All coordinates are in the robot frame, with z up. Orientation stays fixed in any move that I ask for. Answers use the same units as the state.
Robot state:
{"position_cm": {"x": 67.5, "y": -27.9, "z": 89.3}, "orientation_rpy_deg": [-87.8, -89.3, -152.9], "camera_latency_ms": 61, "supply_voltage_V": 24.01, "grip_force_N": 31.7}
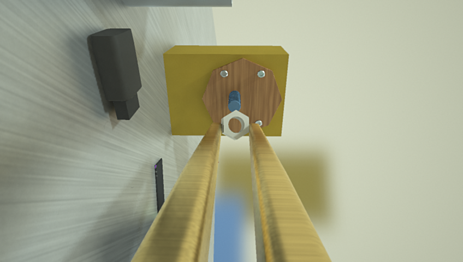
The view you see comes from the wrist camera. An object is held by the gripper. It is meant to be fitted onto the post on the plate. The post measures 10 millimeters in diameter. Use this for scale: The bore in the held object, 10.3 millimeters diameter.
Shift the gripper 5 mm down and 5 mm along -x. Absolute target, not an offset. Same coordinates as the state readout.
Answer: {"x": 67.0, "y": -27.9, "z": 88.8}
